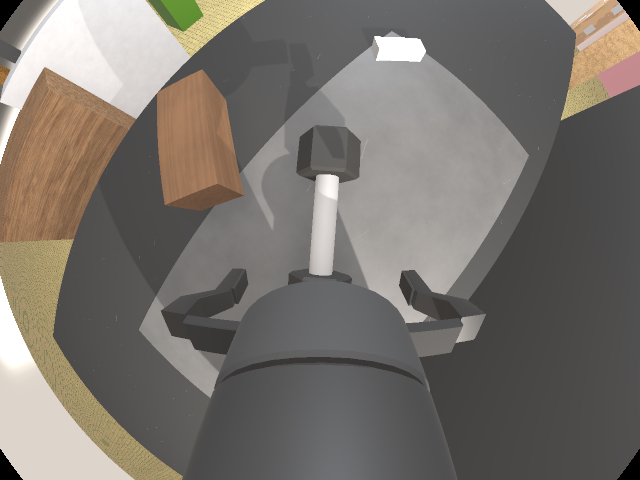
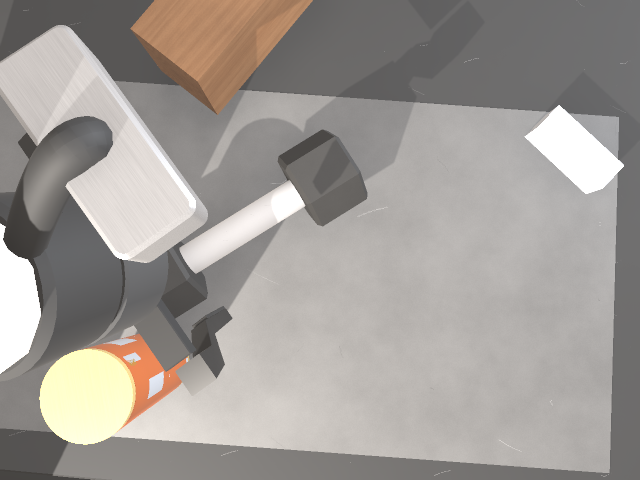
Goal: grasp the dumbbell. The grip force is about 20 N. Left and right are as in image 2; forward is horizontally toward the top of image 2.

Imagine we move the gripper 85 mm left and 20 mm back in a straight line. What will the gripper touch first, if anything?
The can
